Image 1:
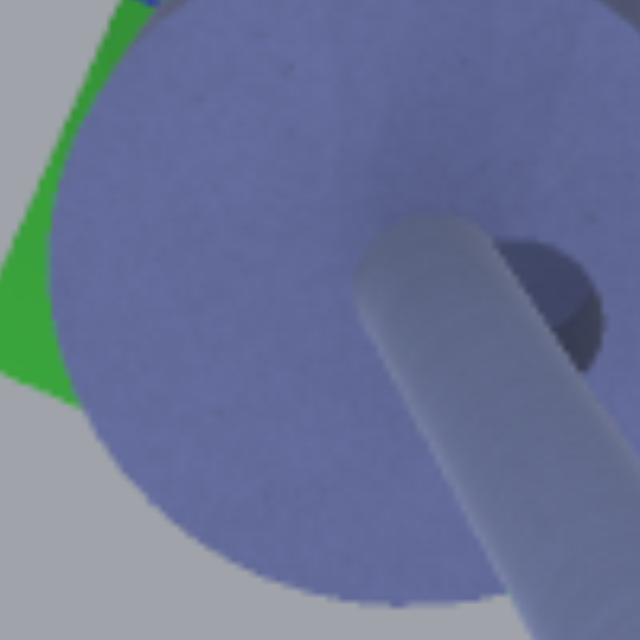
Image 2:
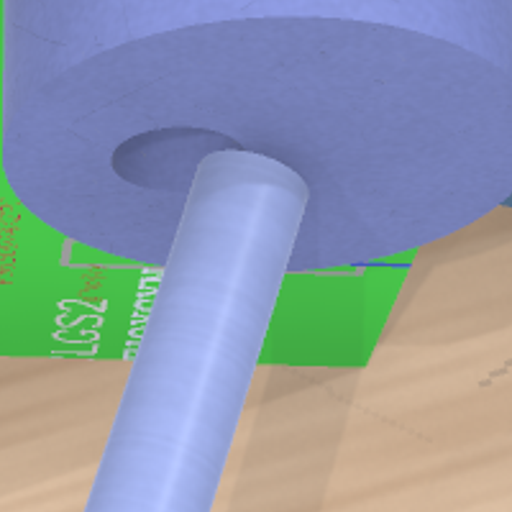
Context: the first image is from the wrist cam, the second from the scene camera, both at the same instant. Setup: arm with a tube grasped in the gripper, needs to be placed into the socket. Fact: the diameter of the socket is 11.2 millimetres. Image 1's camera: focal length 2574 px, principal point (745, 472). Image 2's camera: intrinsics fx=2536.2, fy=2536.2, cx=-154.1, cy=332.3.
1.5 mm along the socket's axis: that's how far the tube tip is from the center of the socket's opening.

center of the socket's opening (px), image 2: (178, 160)
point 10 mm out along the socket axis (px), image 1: (514, 376)
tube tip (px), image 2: (253, 181)
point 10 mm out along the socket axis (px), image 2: (180, 268)
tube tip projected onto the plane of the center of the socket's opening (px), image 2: (252, 165)

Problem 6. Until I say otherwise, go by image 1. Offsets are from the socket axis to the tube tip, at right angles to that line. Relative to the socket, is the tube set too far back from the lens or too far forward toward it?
Too far forward toward the lens, 2.8 mm.

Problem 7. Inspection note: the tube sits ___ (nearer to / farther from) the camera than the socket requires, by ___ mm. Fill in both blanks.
Nearer to, 2.8 mm

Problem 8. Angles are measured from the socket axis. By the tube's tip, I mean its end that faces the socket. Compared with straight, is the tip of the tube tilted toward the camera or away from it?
The tip is tilted 6° toward the camera.

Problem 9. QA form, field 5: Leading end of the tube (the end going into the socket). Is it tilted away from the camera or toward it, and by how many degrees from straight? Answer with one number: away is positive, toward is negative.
-6°
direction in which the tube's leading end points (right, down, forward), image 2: [0.33, -0.86, 0.38]
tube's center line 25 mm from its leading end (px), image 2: (167, 446)
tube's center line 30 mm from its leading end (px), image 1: (566, 513)
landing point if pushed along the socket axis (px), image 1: (428, 275)
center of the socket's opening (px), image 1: (515, 323)
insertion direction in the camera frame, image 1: [-0.08, -0.37, 0.93]

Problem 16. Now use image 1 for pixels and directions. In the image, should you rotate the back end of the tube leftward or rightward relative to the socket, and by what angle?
Leftward, 16°

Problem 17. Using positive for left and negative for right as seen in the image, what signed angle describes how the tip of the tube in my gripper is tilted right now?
16°
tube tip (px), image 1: (428, 283)

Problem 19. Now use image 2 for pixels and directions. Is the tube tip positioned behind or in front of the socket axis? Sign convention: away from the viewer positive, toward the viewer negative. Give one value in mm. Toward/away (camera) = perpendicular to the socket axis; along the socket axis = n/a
1.3

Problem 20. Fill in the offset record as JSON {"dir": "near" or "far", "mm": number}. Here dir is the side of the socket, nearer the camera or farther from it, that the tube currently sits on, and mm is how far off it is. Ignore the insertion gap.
{"dir": "far", "mm": 1.3}
